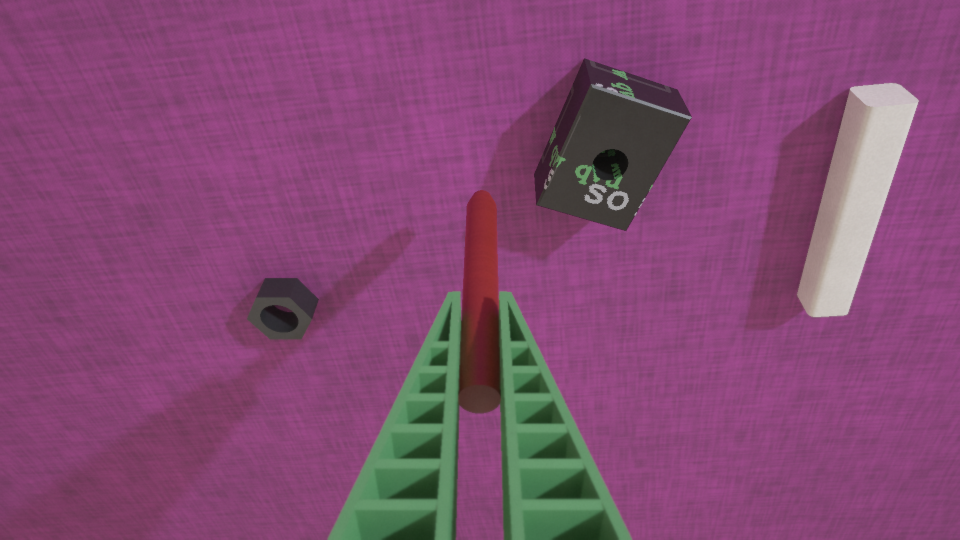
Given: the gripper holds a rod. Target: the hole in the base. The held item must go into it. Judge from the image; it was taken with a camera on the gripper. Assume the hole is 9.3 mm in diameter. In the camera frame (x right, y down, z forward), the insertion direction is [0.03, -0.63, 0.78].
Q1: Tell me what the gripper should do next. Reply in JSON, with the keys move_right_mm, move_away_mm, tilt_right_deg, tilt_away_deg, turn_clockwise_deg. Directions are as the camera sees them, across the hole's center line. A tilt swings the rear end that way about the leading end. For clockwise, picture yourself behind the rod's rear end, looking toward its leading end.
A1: {"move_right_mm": 34.3, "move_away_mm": -5.2, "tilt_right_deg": -1, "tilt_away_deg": 1, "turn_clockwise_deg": 0}
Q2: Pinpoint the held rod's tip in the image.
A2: (481, 198)
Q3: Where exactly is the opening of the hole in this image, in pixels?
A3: (610, 165)
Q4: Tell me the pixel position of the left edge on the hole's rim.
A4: (592, 167)
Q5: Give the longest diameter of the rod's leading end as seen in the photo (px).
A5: 20 px
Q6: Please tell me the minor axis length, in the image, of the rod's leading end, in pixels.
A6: 17 px
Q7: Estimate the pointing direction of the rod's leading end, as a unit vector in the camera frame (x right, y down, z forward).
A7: [0.01, -0.61, 0.79]
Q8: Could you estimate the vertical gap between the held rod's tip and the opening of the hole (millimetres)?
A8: 1.1 mm
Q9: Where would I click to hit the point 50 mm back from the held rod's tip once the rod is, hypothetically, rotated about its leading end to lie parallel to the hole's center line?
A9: (475, 330)
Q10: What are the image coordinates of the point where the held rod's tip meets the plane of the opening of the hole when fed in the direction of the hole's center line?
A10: (481, 196)
